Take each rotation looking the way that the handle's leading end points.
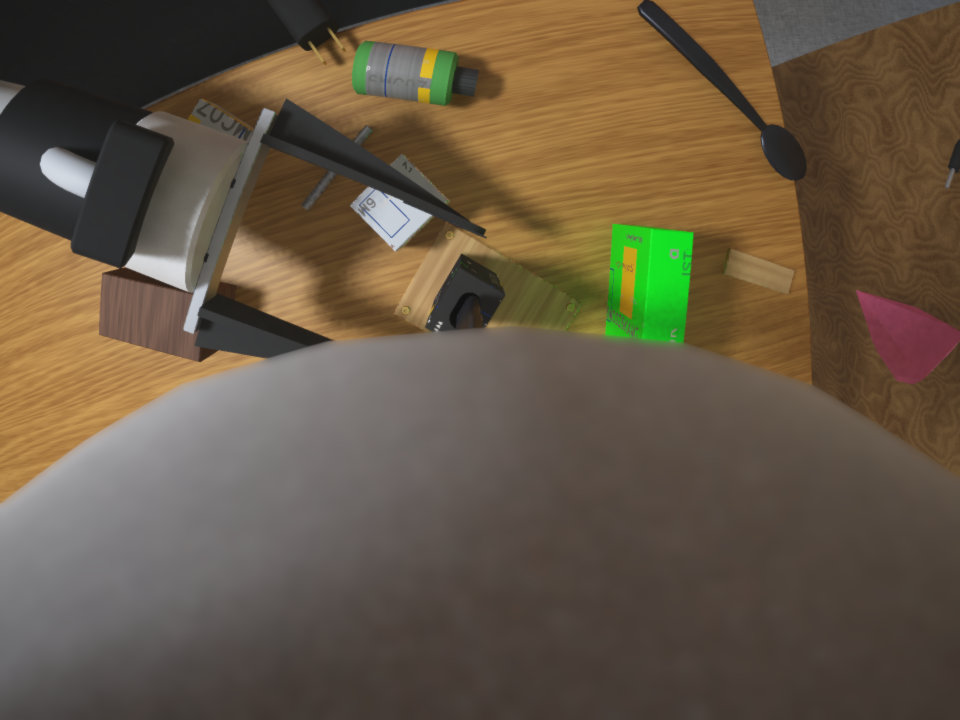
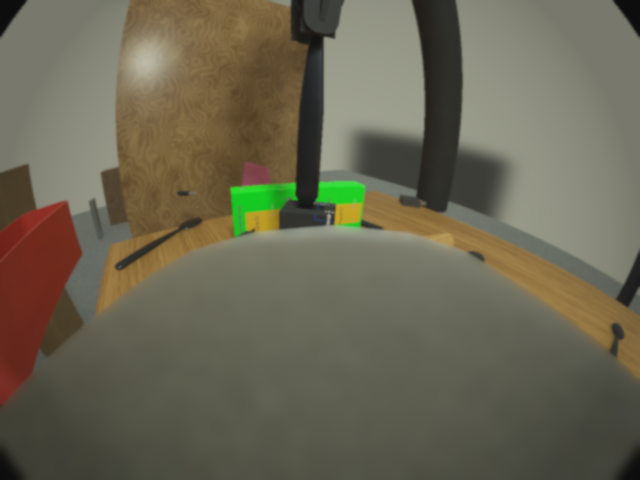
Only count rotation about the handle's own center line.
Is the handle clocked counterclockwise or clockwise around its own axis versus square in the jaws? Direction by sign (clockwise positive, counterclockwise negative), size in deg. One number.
30.2
